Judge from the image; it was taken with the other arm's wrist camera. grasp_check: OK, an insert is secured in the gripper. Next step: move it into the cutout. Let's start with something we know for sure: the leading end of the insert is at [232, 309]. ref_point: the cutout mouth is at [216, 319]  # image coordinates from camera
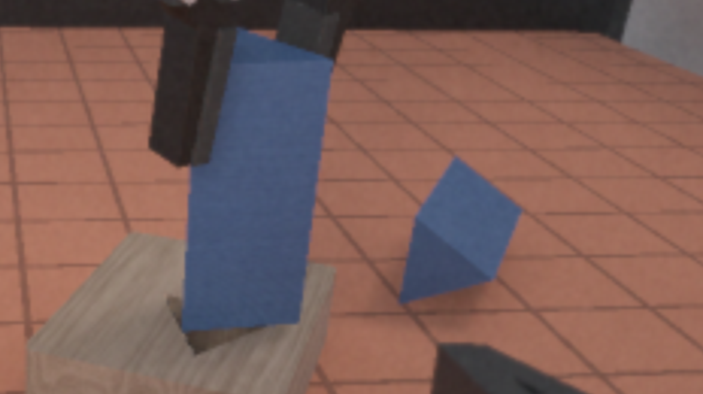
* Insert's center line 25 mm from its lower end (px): [238, 240]
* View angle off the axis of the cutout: 62.7 deg
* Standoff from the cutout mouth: 3 mm
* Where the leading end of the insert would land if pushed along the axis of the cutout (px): [231, 316]
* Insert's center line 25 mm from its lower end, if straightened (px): [239, 237]
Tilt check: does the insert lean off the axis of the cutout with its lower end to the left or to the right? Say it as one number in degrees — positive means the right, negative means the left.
0.9
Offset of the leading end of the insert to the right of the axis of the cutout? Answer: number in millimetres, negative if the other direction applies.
5
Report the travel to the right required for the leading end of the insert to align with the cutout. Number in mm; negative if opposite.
-5
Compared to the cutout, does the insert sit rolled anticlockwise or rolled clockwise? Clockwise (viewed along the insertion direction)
Clockwise
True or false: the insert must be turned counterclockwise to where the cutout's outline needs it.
True
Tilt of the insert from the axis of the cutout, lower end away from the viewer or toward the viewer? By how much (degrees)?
5.1 deg away
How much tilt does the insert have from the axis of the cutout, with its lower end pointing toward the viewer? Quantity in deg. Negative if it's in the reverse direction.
-5.1
